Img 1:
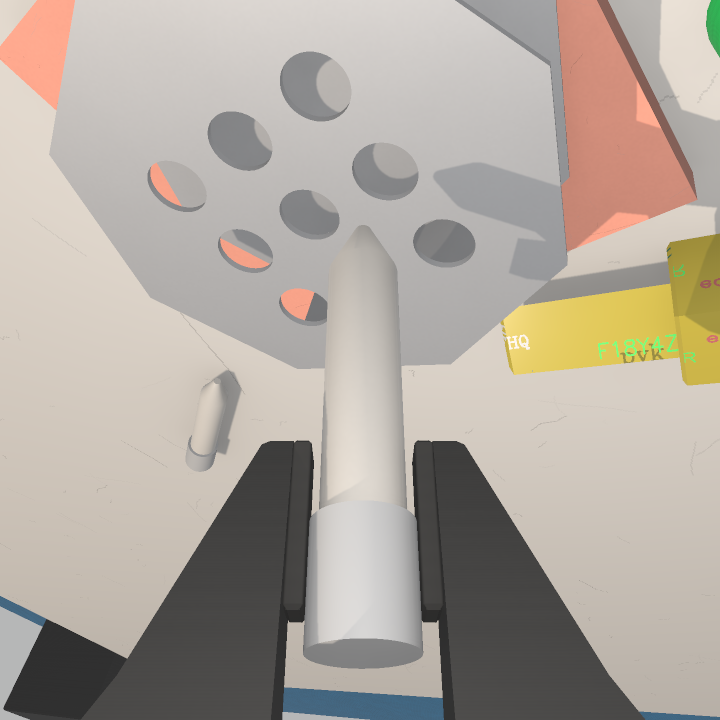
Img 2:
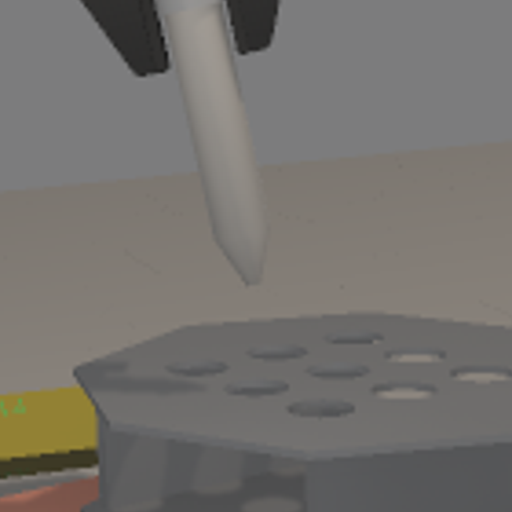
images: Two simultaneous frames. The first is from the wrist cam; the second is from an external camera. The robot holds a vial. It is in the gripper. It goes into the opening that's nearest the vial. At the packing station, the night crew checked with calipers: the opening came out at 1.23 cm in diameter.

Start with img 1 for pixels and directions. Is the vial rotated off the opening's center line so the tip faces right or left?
Left
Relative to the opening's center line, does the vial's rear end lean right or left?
Right
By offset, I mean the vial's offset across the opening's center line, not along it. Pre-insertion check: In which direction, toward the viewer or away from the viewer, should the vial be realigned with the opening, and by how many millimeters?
Away from the viewer, 3 mm
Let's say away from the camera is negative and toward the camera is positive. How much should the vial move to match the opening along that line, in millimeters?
-3 mm
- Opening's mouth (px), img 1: (385, 172)
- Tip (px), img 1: (363, 231)
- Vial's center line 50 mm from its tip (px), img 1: (363, 523)
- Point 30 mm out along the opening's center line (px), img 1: (350, 286)
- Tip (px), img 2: (253, 284)
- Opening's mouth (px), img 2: (256, 387)
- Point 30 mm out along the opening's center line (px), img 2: (253, 227)
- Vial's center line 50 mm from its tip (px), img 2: (192, 8)
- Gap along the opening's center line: 20 mm
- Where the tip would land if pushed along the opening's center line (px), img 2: (256, 391)
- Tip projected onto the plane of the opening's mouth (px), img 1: (385, 158)
